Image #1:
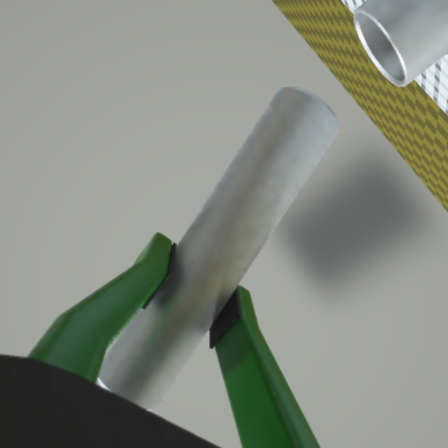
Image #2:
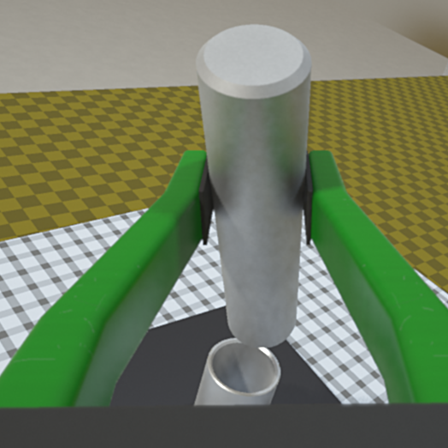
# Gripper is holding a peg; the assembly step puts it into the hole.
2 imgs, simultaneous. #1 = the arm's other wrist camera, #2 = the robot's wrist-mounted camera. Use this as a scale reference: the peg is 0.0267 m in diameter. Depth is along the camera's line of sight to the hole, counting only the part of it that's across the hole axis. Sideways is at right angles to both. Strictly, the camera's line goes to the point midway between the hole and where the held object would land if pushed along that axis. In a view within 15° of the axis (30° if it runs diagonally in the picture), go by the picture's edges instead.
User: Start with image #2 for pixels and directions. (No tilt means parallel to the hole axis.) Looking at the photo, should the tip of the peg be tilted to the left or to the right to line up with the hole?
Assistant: To the left.
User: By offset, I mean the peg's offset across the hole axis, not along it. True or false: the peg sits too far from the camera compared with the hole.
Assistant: False
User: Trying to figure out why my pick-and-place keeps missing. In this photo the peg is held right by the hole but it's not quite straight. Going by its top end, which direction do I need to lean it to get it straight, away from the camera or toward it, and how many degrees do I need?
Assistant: Away from the camera, 22°
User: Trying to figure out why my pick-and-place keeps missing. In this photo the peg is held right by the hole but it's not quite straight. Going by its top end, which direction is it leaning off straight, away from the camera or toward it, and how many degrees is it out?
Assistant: Toward the camera, 22°
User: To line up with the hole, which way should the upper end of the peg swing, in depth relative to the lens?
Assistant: Away from the lens
